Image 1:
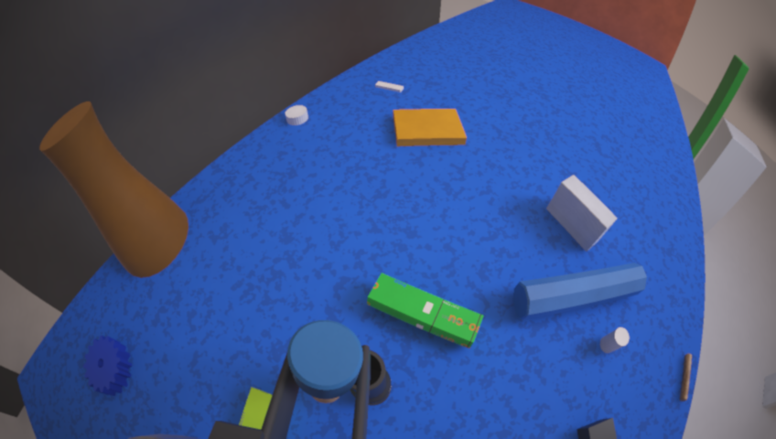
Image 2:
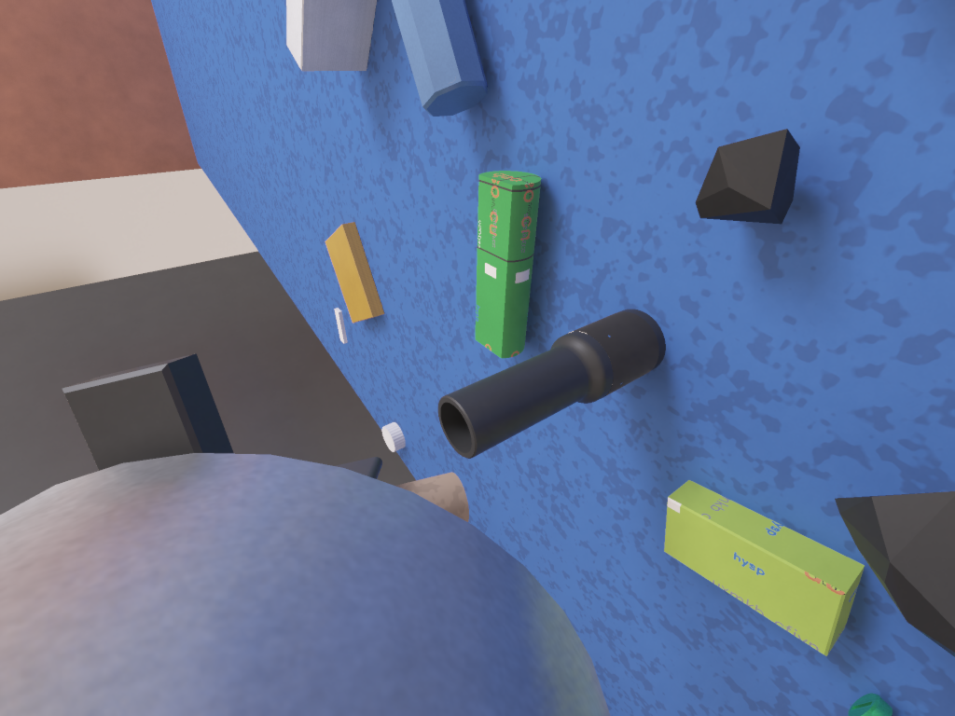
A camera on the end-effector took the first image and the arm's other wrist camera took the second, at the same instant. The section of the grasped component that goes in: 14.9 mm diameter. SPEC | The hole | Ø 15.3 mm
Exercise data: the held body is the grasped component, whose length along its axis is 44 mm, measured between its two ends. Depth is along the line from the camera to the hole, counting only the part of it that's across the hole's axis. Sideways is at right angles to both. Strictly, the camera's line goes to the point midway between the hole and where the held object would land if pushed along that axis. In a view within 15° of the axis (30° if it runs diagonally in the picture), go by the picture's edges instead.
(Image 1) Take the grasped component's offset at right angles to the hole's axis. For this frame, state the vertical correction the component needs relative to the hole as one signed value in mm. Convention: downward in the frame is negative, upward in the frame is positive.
+9 mm

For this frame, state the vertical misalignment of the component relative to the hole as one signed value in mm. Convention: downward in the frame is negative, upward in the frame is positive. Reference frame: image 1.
-9 mm

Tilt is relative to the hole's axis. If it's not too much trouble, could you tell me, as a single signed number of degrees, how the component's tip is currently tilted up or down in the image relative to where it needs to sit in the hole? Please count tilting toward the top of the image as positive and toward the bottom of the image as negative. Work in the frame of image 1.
-7.0°

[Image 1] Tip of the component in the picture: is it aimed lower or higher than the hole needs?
lower

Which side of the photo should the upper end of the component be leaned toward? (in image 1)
The left.

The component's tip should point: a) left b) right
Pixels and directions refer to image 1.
b
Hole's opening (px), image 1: (363, 369)
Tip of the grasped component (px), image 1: (325, 386)
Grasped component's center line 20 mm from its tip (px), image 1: (325, 374)
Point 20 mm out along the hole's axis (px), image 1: (359, 361)
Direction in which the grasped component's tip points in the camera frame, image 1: [-0.17, 0.68, 0.72]
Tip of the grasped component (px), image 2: (457, 498)
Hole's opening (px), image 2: (455, 427)
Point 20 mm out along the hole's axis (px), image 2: (391, 459)
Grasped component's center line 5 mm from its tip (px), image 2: (439, 504)
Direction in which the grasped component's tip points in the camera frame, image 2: [0.90, -0.15, 0.42]
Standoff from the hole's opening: 9 mm
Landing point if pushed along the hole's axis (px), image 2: (486, 481)
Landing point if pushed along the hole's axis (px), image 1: (329, 389)
